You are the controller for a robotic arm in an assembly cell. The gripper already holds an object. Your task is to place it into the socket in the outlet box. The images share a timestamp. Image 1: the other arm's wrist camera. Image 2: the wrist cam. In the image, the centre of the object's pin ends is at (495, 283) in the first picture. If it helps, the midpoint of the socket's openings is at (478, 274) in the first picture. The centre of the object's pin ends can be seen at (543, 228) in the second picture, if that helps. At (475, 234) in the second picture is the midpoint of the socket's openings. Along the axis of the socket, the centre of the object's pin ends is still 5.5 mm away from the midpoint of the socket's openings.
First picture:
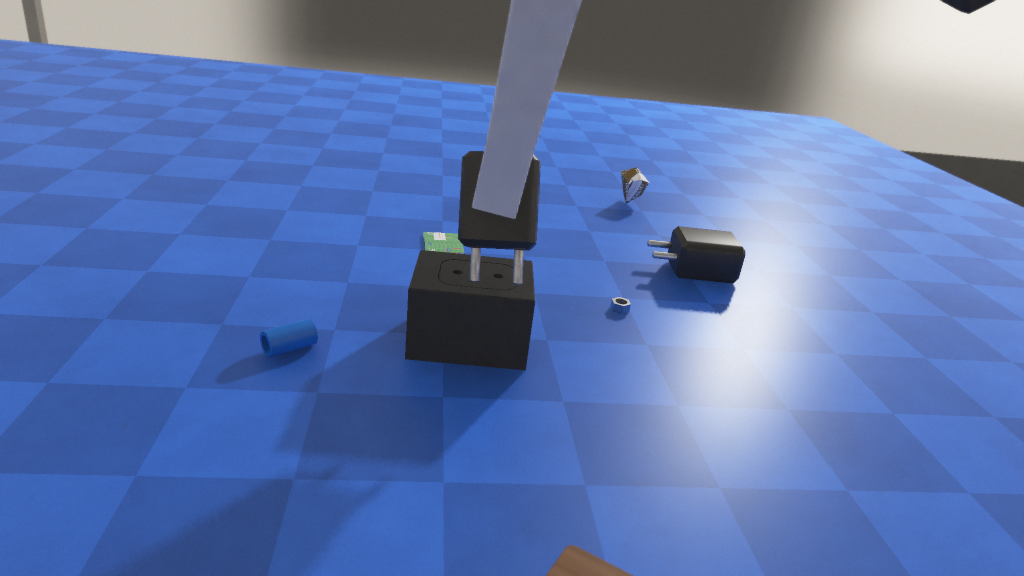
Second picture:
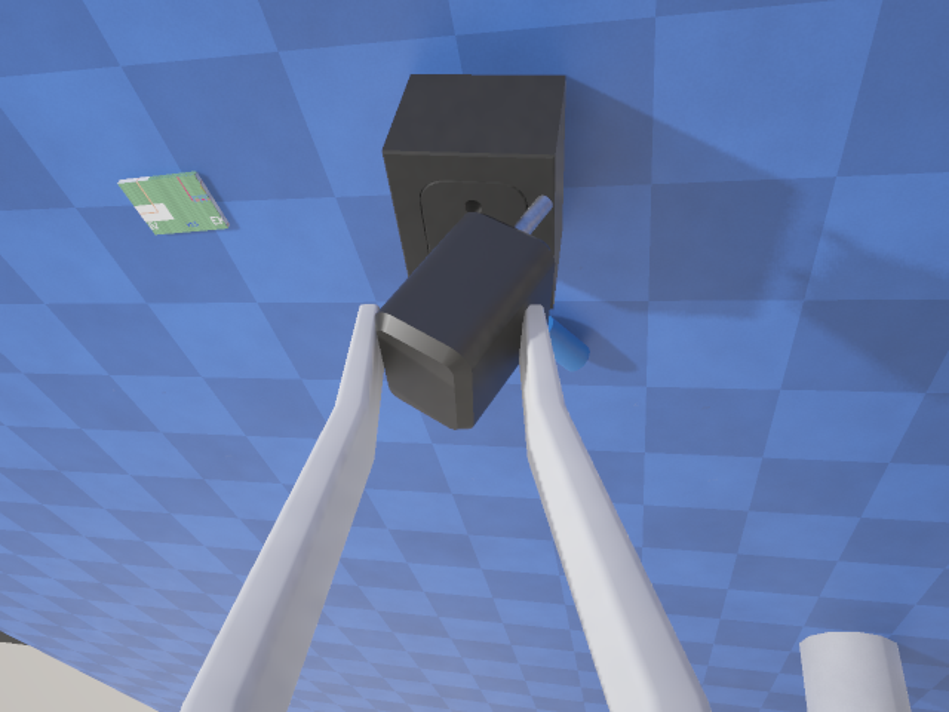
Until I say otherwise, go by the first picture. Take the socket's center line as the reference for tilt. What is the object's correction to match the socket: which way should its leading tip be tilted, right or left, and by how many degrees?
Left, 3 degrees
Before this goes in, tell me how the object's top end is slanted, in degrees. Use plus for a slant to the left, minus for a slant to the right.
+3°
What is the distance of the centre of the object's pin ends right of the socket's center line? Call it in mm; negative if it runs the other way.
8.3
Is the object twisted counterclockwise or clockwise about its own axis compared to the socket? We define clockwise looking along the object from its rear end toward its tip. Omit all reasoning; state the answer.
Clockwise
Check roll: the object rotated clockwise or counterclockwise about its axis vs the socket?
Clockwise
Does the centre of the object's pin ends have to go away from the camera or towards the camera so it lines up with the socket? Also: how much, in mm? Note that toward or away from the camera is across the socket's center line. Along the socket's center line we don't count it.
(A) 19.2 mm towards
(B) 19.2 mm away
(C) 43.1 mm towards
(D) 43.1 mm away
B
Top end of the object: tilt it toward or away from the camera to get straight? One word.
toward
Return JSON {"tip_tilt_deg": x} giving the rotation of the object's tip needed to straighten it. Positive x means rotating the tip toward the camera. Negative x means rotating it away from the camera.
{"tip_tilt_deg": -25}
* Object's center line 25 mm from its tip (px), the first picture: (498, 226)
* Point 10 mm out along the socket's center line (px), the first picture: (480, 254)
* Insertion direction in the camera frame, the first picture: [-0.11, 0.89, 0.44]
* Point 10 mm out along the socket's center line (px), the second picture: (470, 259)
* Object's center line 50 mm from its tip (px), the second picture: (433, 364)
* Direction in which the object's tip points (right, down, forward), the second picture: [0.55, -0.70, 0.45]
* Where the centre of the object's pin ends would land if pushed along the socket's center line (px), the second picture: (545, 214)
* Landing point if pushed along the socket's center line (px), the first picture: (494, 294)
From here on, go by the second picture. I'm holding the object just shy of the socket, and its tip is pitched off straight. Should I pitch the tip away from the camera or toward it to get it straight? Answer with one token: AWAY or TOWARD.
AWAY
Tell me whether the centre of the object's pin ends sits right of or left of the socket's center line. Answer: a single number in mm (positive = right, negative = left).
17.6
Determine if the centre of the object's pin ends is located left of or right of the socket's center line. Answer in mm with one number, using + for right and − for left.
17.6
